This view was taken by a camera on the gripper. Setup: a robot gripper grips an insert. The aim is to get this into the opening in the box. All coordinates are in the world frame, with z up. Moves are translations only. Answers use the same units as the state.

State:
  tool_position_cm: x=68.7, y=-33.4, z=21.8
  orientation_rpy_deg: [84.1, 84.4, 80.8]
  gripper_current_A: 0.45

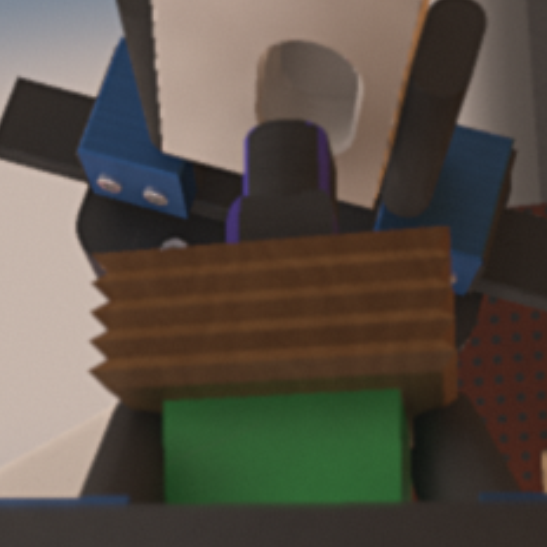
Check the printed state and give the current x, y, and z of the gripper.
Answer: x=68.7, y=-33.4, z=21.8
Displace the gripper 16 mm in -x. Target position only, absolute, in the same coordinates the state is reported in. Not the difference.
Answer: x=67.1, y=-33.4, z=21.8
